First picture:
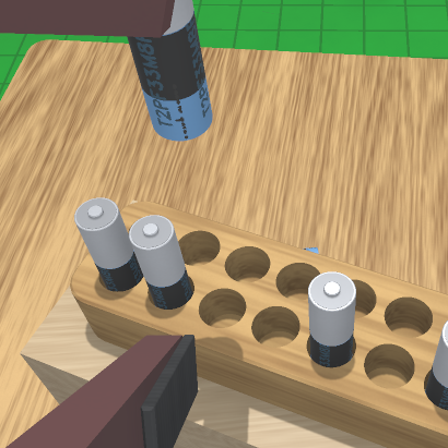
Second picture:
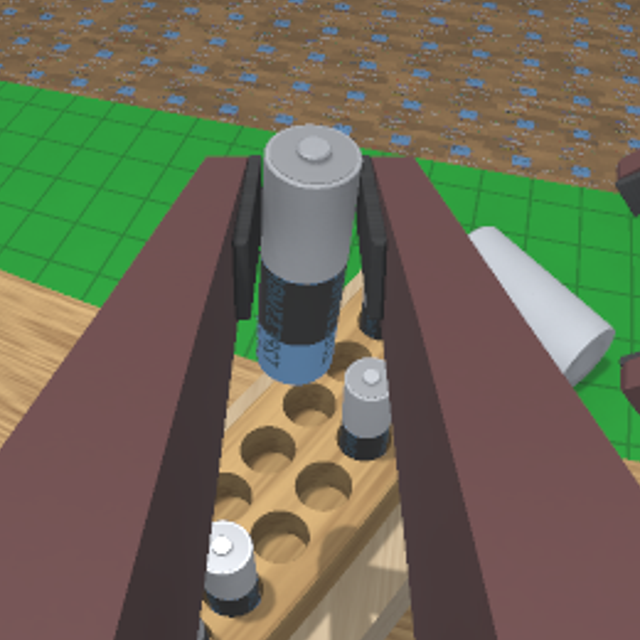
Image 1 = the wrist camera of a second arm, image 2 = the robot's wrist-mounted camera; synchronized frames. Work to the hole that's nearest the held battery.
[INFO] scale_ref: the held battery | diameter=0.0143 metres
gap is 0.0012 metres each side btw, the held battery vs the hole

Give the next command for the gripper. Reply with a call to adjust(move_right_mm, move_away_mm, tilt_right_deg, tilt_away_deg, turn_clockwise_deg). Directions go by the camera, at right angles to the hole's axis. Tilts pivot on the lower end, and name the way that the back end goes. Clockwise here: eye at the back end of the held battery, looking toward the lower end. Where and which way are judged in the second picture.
adjust(-4.9, -0.9, -4, 0, 0)
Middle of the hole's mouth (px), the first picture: (222, 307)
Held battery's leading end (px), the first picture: (182, 119)
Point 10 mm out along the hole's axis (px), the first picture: (218, 291)
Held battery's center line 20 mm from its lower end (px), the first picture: (166, 50)
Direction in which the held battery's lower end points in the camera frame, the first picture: [0.01, 0.50, 0.87]
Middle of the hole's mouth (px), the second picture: (279, 536)
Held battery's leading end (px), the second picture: (294, 354)
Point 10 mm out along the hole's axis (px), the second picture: (278, 523)
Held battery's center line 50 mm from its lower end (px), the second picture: (313, 153)
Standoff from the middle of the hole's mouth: 88.9 mm
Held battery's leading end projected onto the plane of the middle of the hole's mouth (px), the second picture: (297, 533)
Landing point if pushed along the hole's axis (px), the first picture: (228, 318)
